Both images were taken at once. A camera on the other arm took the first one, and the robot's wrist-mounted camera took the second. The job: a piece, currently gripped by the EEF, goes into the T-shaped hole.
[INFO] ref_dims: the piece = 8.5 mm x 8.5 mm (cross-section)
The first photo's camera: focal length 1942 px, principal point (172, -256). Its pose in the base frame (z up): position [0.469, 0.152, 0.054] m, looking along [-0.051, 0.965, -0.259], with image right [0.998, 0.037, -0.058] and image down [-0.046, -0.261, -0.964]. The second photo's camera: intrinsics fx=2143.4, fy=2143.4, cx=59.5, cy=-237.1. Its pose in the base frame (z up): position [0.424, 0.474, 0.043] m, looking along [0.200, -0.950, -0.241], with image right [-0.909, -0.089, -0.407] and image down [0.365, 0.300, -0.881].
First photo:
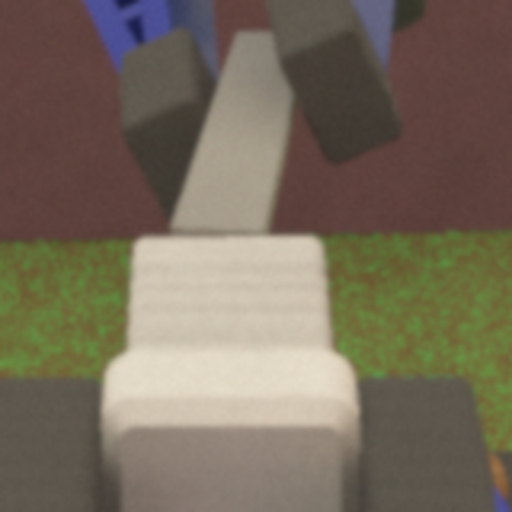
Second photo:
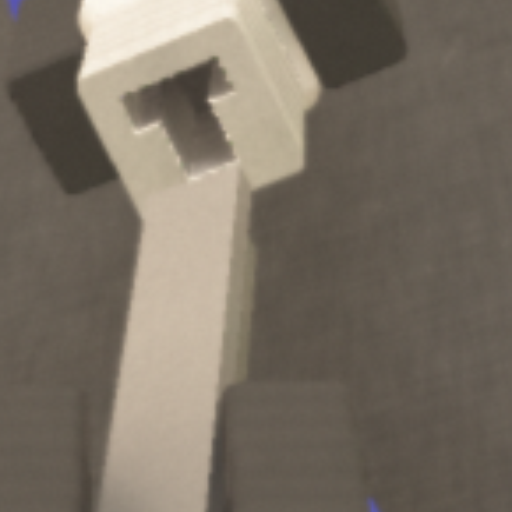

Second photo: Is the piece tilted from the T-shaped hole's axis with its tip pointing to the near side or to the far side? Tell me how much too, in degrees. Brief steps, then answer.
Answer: If it were straight, the piece would be seen about 25° from end-on
It's seen about 37° from end-on
Its tail end leans 37 - 25 = 12° to the far side, so its tip points to the near side
Final answer: near side, 12°
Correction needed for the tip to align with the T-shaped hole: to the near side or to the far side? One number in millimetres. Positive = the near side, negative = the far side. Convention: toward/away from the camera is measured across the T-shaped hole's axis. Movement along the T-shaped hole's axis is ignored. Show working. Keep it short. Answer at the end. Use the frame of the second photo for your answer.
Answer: The second photo: tip at (215, 218), T-shaped hole at (190, 124)
The first photo: tip at (217, 273), T-shaped hole at (229, 317)
Let g be the gap along the axis, d the offset away from the second photo's camera, and s the offset to the right in the second photo
s ≈ 3.0 mm
In the second photo it looks 7.5 mm out along the axis: 0.39 g + 0.92 d - 0.02 s = 7.5
In the first photo it looks 3.9 mm out along the axis: 0.58 g - 0.7 d - 0.41 s = 3.9
Solving: g = 12.4 mm, d = 3.0 mm
Final answer: 3.0
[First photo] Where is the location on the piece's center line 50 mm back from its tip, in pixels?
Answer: (265, 89)
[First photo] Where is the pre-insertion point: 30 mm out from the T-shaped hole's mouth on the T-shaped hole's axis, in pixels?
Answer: (227, 135)
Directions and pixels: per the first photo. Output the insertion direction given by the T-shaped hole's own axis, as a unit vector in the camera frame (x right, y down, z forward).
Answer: [-0.02, 0.33, -0.94]
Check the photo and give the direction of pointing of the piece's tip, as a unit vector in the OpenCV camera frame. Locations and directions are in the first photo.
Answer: [-0.14, 0.17, -0.98]
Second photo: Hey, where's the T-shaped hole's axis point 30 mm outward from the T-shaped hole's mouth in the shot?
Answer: (171, 279)
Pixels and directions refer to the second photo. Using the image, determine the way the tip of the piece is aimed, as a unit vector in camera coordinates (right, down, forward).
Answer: [0.13, -0.42, 0.90]
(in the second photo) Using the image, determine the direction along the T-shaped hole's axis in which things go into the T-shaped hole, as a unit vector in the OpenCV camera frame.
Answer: [0.11, -0.23, 0.97]
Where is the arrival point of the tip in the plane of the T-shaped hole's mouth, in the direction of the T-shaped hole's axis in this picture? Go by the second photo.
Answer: (220, 158)
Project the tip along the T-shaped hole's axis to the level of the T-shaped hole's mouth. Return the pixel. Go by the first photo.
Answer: (217, 357)
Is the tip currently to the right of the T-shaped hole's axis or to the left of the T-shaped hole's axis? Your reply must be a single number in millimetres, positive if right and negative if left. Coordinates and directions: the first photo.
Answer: -1.0
